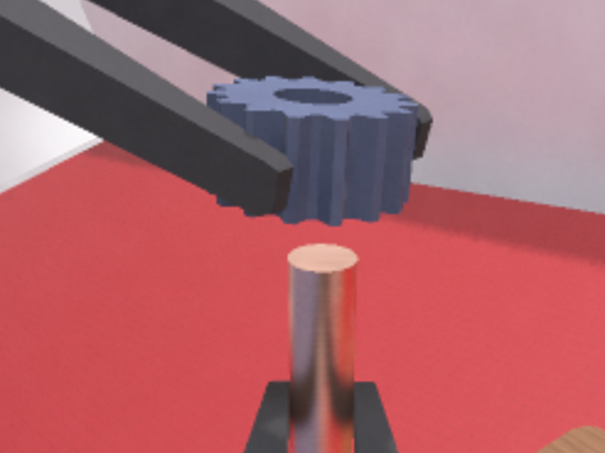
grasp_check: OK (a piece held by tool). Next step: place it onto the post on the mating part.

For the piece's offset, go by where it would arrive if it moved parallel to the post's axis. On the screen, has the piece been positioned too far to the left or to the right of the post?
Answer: It has been positioned too far to the left.
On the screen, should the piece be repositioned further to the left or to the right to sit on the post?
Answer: It should be repositioned further to the right.
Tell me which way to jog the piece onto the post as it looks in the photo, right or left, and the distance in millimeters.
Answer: Right, 2.0 millimeters
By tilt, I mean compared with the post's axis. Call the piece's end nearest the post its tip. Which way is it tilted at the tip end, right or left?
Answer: left
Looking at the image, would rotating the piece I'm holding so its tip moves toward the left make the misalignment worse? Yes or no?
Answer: Yes
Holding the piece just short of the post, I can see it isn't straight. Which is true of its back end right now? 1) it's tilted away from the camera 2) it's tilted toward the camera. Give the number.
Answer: 1
